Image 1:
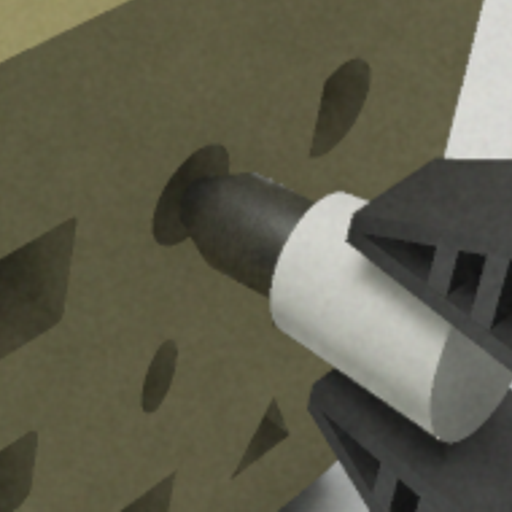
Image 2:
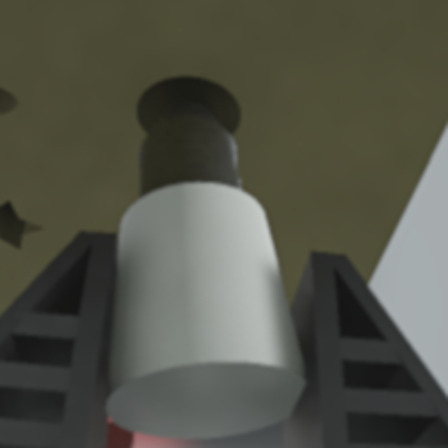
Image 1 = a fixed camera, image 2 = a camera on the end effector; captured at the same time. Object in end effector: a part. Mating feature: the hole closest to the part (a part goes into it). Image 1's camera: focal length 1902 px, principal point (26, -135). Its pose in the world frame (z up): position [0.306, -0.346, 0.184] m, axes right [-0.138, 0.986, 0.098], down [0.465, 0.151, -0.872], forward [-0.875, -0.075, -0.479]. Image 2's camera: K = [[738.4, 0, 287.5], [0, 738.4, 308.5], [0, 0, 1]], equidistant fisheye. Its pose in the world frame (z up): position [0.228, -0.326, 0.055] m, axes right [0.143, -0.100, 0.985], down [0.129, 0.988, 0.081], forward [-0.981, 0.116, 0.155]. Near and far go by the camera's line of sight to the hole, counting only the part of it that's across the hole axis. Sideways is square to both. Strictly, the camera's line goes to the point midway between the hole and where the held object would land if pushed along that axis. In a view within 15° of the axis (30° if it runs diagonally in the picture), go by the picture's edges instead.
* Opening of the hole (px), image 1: (191, 195)
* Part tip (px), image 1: (194, 200)
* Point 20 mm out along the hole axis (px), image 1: (337, 293)
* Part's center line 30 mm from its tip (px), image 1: (428, 320)
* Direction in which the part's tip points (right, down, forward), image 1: [-0.71, -0.28, 0.64]
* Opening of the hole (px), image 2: (188, 114)
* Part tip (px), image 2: (184, 117)
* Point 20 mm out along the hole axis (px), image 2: (174, 250)
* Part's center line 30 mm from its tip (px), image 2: (202, 342)
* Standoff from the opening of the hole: 0.5 mm
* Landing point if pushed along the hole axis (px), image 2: (185, 114)
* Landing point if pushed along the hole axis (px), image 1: (191, 197)
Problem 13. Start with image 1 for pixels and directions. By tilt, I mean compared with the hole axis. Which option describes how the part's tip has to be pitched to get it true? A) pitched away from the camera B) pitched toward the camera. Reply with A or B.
B
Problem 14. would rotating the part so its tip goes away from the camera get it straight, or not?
no
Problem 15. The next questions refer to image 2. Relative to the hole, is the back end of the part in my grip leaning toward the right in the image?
Yes
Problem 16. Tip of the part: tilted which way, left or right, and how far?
7° to the left
